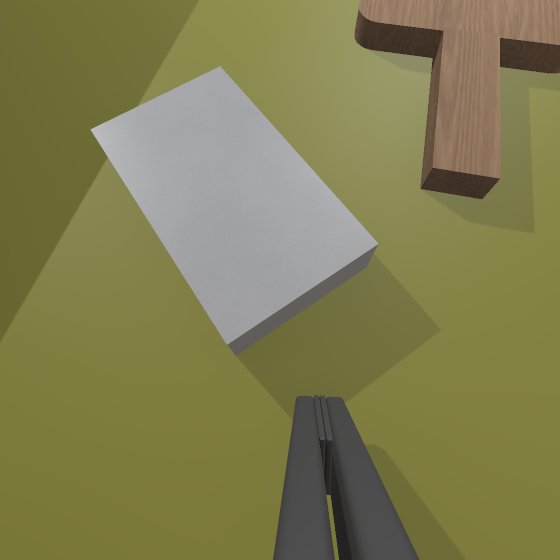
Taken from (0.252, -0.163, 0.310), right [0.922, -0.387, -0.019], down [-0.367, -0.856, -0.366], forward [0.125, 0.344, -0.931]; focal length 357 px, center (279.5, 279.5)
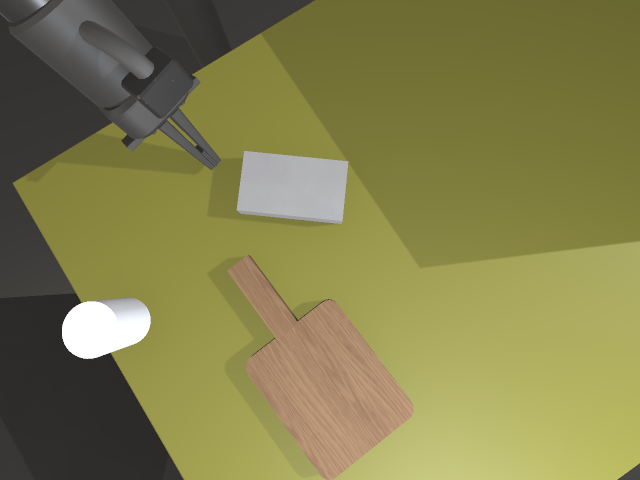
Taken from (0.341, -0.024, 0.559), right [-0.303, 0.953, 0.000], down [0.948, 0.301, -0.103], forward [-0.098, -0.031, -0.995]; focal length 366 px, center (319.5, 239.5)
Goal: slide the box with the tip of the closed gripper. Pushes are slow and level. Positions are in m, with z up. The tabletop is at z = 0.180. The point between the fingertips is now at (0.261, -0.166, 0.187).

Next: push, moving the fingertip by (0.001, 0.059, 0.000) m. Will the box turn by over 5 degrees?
No.

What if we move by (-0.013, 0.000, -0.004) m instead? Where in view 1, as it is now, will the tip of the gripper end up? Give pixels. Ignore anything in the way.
(280, 435)

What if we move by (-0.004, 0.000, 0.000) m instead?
(307, 423)

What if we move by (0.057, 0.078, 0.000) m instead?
(363, 176)
